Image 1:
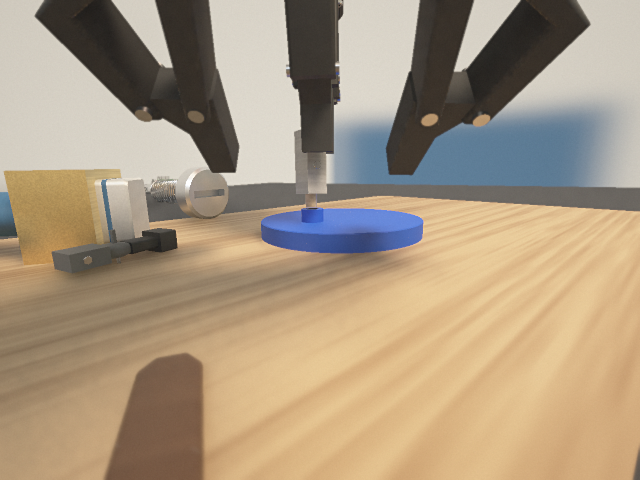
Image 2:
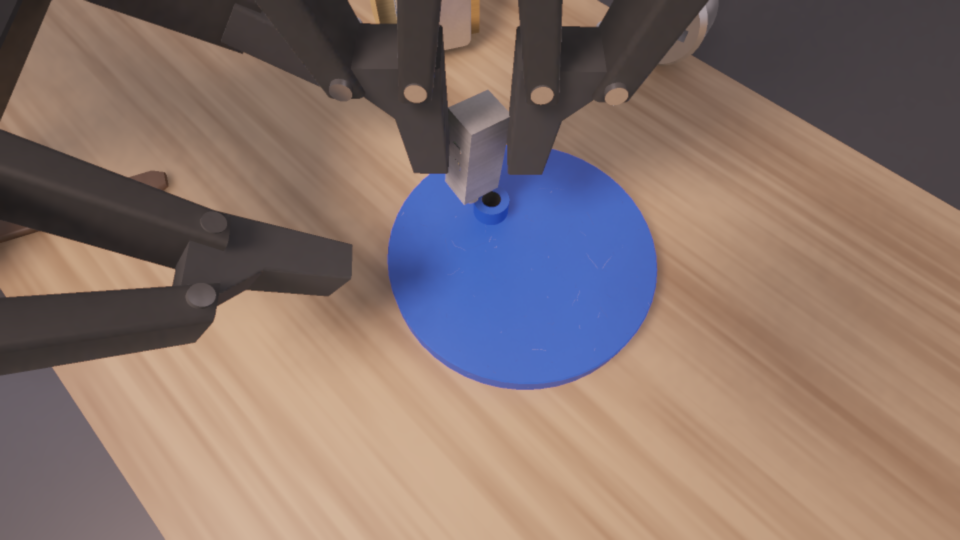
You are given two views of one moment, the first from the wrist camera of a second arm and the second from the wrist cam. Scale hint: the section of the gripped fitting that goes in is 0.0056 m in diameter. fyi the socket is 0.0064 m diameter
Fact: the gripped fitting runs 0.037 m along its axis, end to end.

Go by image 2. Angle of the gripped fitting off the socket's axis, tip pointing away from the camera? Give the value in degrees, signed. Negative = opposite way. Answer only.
-1
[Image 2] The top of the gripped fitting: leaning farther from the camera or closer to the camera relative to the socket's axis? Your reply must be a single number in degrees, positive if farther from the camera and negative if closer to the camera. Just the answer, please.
1
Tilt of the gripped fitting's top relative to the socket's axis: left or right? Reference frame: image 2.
right
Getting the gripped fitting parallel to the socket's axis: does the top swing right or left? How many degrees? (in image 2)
left, 4°
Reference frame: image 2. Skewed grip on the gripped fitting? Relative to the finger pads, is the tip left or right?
left
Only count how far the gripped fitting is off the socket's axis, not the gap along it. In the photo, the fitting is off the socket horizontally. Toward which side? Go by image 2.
The left side
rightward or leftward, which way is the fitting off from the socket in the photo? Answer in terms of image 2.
leftward
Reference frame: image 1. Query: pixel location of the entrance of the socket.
(312, 208)
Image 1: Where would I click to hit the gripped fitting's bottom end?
(311, 206)
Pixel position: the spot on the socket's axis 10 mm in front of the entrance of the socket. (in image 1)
(311, 189)
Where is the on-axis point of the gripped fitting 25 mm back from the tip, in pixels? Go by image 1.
(310, 155)
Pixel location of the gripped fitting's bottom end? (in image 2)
(470, 196)
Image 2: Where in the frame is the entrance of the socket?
(491, 199)
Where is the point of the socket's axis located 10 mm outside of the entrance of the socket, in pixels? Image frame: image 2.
(492, 180)
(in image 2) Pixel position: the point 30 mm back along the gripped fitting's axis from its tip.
(477, 130)
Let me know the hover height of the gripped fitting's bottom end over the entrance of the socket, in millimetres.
1.8 mm
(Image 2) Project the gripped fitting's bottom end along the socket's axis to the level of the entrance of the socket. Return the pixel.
(470, 199)
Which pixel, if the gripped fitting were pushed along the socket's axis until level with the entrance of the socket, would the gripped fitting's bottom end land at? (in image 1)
(311, 210)
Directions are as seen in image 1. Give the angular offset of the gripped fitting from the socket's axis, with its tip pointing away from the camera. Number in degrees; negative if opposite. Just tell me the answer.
-4
